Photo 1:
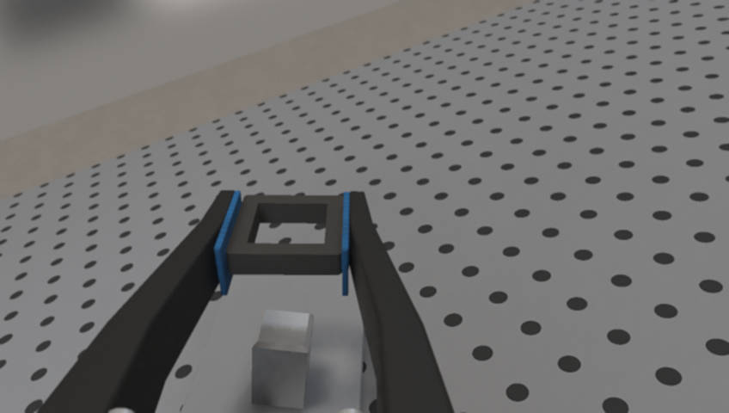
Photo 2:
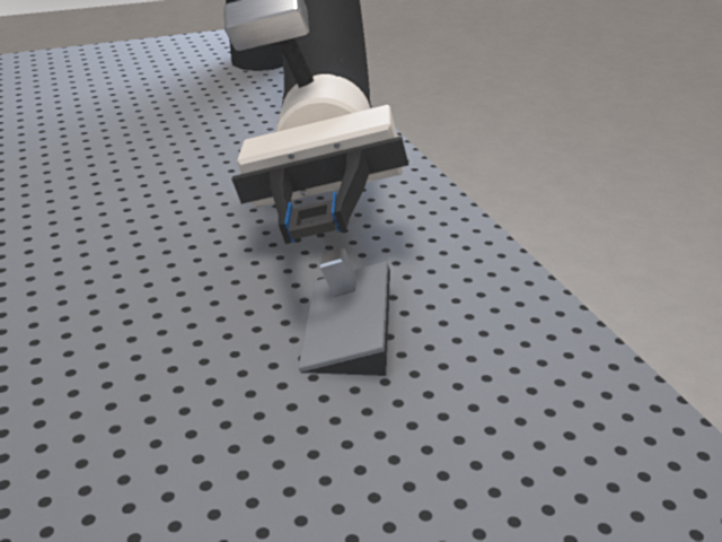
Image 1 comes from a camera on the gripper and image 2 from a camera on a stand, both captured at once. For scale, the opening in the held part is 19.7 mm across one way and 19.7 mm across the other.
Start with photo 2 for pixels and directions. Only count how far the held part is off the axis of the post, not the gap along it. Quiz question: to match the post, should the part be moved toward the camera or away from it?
Away from it
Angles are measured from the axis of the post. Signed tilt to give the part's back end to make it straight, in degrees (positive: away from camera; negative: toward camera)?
+2°
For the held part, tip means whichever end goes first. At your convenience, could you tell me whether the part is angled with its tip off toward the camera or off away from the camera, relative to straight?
Away
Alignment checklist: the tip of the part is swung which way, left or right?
left
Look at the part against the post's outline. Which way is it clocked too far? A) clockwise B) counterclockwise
B
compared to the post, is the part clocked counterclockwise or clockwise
counterclockwise
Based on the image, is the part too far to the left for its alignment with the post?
Yes
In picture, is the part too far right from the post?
No
